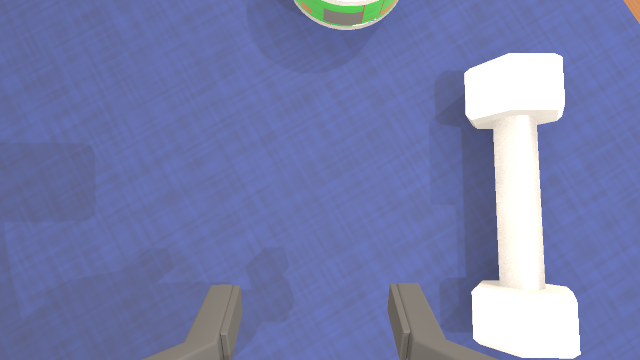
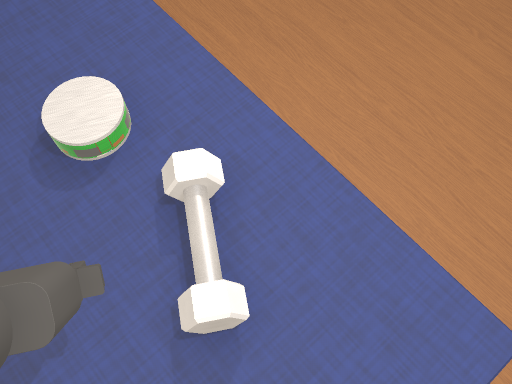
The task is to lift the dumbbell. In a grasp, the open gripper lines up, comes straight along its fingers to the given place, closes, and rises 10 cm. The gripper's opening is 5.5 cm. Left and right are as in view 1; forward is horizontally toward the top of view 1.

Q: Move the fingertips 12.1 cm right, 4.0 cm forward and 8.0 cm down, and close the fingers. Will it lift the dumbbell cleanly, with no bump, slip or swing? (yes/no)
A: yes

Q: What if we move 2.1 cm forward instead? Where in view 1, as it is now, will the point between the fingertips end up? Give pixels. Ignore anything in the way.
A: (315, 241)
